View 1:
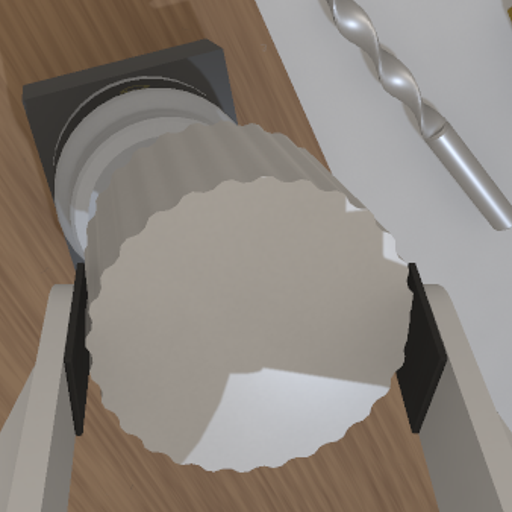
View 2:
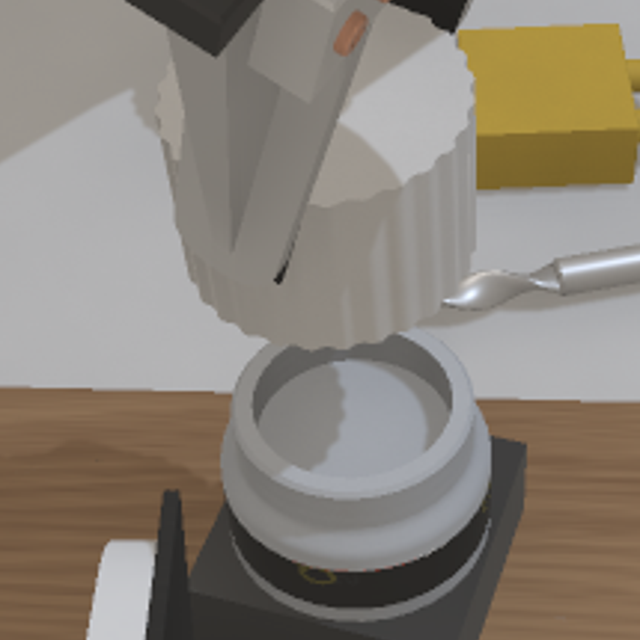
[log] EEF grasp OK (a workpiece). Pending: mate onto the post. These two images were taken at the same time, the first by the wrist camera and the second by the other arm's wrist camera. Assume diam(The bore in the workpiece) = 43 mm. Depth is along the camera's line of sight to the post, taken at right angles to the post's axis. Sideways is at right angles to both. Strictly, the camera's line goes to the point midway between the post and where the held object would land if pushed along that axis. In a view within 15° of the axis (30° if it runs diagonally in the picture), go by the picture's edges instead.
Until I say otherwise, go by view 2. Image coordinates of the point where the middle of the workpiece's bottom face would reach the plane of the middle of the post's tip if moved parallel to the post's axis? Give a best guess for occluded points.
(340,376)
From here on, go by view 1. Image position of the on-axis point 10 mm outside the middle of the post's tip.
(175,229)
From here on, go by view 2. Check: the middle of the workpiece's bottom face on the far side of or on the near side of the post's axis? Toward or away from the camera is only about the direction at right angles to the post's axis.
Far side
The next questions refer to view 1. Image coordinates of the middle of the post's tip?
(168,213)
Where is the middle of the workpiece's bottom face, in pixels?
(217,250)
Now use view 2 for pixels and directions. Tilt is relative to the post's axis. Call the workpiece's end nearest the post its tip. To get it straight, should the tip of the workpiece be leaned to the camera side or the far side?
Lean it 3° to the camera side.
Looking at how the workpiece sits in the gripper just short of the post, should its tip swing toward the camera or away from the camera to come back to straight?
Its tip should swing 3° toward the camera.
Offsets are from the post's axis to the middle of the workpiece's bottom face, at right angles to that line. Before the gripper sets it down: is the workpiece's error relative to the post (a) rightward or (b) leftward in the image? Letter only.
b
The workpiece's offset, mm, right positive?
-2 mm
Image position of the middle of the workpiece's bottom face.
(330,239)
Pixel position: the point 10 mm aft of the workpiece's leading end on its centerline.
(325,194)
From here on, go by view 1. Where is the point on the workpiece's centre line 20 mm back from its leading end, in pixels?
(239,301)
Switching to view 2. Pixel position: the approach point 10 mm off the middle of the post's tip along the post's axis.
(349,360)
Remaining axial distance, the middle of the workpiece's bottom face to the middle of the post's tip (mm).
33 mm
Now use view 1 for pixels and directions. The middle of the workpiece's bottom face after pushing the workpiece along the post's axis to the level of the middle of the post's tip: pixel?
(184,192)
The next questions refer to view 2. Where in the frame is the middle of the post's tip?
(352,399)
